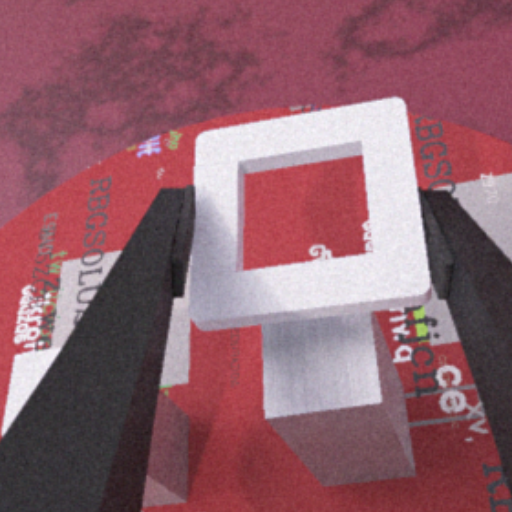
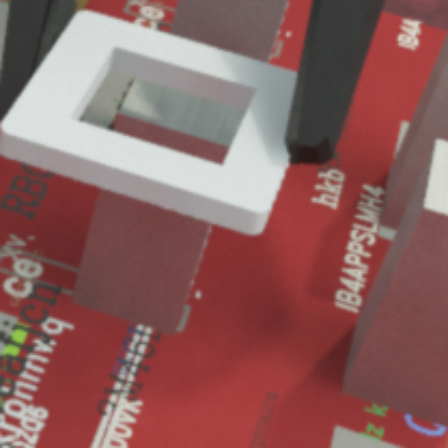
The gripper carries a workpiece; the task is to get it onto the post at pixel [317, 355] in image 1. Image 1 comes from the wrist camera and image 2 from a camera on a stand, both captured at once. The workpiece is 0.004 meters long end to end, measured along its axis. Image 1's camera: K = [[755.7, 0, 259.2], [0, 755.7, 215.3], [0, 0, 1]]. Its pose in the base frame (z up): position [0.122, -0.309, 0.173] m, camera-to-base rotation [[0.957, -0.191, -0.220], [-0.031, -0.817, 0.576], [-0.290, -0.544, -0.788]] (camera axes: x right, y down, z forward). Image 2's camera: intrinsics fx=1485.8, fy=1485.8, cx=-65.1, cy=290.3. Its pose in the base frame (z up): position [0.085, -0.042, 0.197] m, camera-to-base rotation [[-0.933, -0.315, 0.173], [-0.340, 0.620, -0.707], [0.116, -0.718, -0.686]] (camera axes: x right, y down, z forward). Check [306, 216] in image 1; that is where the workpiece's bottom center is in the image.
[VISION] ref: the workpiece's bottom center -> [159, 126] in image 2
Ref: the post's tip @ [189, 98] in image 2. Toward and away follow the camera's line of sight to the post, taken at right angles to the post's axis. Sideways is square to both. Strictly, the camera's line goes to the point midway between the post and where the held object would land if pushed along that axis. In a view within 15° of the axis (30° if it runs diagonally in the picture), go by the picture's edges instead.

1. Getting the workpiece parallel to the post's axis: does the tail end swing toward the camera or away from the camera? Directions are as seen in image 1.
Away
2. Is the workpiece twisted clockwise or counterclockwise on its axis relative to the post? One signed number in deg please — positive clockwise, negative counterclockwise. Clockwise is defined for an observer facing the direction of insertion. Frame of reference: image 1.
2
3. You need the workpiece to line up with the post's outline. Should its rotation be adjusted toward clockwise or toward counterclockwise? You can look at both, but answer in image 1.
It should be adjusted toward counterclockwise.
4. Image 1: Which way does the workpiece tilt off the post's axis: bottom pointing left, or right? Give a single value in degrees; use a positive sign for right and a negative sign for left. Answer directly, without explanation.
-1
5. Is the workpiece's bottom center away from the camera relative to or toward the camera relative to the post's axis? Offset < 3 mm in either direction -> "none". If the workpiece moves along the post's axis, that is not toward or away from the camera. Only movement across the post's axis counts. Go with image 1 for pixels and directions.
Away
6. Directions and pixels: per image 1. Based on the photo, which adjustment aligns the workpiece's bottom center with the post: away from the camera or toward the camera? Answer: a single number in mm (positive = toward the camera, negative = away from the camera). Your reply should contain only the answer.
21.1
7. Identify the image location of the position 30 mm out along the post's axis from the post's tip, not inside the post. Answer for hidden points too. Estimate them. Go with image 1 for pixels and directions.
[269, 271]
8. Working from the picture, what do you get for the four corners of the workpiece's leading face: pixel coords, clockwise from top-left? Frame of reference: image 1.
[203, 146], [406, 111], [433, 304], [196, 333]
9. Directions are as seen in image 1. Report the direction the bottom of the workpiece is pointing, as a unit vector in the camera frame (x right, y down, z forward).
[0.26, 0.51, 0.82]
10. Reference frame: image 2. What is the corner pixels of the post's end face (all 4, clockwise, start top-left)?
[147, 51], [257, 85], [234, 148], [118, 112]
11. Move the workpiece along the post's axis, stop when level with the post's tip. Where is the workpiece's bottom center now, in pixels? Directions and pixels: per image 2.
[147, 172]
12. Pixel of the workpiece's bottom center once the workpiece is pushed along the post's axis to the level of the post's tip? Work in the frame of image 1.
[317, 242]
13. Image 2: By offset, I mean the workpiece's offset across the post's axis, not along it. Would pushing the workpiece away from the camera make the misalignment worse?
No
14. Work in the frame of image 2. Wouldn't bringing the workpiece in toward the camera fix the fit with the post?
No
